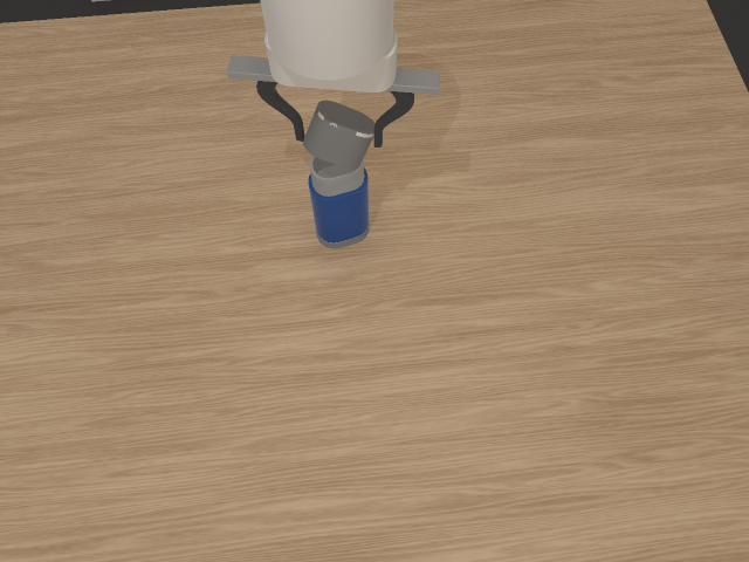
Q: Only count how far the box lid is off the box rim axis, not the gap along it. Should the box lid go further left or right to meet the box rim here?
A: right
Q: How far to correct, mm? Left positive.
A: -2.6 mm
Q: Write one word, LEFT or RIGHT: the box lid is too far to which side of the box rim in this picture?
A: LEFT
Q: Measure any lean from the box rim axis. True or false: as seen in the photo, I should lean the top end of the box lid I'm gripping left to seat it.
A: True
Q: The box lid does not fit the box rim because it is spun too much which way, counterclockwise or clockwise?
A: clockwise
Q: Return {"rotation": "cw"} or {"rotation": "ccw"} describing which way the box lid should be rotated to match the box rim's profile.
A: {"rotation": "ccw"}
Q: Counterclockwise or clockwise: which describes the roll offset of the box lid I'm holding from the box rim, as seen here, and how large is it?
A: Clockwise, 23°.
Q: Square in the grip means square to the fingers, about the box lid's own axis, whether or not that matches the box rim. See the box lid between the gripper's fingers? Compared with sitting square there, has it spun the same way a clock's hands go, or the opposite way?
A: It has spun the opposite way to a clock's hands, by 6°.
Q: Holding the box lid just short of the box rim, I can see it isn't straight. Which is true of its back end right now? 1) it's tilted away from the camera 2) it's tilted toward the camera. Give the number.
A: 1
